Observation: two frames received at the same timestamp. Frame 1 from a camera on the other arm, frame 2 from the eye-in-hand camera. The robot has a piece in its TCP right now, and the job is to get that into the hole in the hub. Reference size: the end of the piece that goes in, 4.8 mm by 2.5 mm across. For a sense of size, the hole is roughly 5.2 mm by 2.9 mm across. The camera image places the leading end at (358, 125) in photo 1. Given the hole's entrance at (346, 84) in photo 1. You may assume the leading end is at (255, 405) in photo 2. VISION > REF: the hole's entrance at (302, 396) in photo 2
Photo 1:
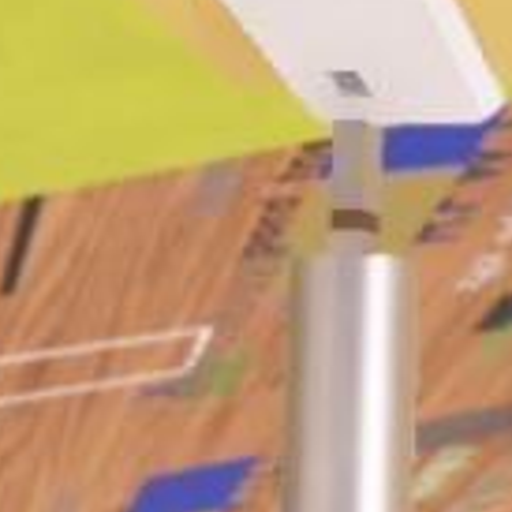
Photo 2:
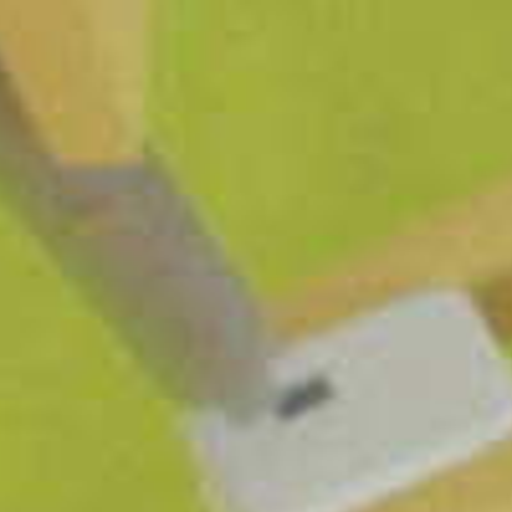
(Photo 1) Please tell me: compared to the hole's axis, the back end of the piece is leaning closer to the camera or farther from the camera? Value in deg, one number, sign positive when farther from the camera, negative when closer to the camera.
11
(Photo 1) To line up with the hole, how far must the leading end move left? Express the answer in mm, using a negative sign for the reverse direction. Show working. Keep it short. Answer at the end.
Leading end at (358, 125), hole at (346, 84)
Gap along the axis ≈ 1.8 mm
Pushed straight in, it lands at (360, 104)
Its miss has a component of 15.4 px right
Scale that way ≈ 13.3 px/mm
Offset = 15.4 / 13.3 = 1.2 mm
Answer: 1.2
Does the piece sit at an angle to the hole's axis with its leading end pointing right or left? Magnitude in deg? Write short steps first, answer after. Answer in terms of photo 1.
Leading end at (358, 125)
20 mm back along its center line: (350, 378)
If it were straight, that would be at (337, 372)
The difference has a component of 13.9 px right
At about 13.51 px/mm, that's 13.9 / 13.51 = 1.0 mm
Its back end leans asin(1.0 / 20) = 3° that way, so its leading end points left
Answer: left, 3 degrees
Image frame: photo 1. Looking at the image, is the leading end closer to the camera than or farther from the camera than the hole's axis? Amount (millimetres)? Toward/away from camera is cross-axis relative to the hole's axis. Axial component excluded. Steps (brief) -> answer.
Photo 1: leading end at (358, 125), hole at (346, 84)
Photo 2: leading end at (255, 405), hole at (302, 396)
Let g be the gap along the axis, d the offset away from photo 1's camera, and s the offset to the right in photo 1
s ≈ 1.2 mm
In photo 1 it looks 3.1 mm out along the axis: 0.93 g + 0.38 d = 3.1
In photo 2 it looks -3.9 mm across the axis (right is positive): -1.0 d - 0.02 s = -3.9
Solving: g = 1.7 mm, d = 3.9 mm
Answer: farther, 3.9 mm
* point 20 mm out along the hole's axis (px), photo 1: (324, 337)
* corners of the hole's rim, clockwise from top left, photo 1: (317, 70), (356, 70), (373, 97), (336, 97)
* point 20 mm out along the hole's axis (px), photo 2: (278, 267)
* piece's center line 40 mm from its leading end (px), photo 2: (71, 162)
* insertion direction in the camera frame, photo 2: [-0.02, 0.47, 0.88]
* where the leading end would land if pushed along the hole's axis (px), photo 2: (258, 416)
